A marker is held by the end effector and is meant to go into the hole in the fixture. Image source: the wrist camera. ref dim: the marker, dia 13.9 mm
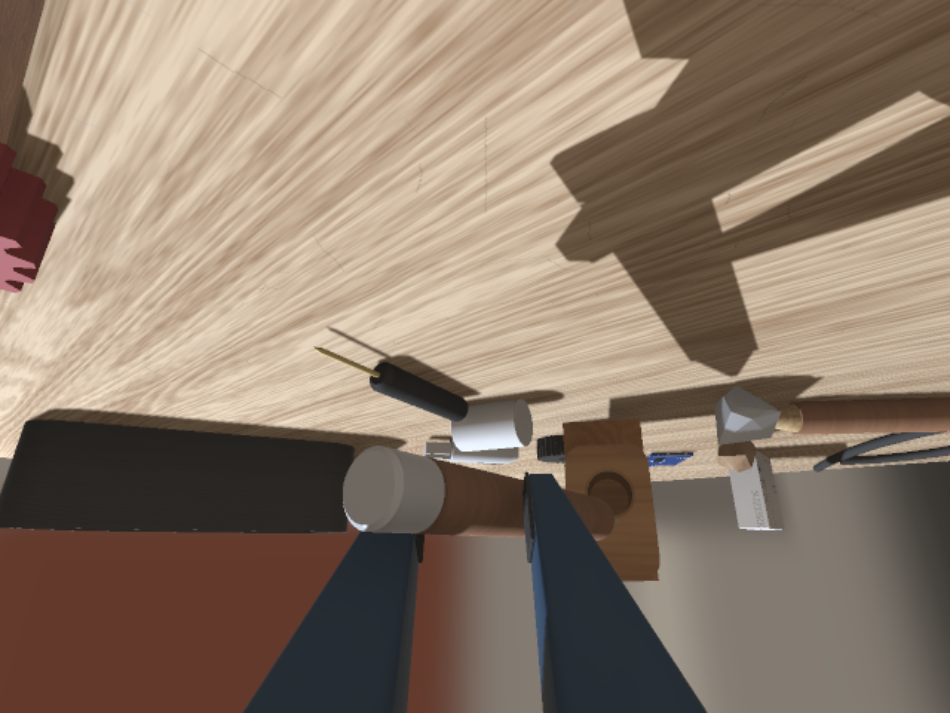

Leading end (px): (616, 521)
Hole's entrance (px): (609, 493)
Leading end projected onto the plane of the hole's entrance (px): (615, 522)
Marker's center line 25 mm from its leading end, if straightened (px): (618, 519)
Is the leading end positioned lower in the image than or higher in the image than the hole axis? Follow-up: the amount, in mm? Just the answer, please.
11.4 mm lower
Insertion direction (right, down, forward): [0.24, 0.35, 0.91]
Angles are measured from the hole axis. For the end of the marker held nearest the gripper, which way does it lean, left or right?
left
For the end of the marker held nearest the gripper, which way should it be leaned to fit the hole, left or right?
right
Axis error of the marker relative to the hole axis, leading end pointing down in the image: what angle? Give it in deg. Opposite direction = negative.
+0.8
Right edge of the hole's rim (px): (632, 492)
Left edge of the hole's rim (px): (587, 493)
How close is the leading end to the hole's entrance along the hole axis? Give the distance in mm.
Unclear from nearly end-on: probably 0 to 17 mm. A look from the side would help.
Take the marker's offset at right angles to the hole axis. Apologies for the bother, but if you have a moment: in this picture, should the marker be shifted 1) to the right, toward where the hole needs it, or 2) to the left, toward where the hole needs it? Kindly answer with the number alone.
2
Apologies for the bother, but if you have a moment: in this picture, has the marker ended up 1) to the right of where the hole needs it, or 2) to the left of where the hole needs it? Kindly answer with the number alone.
1
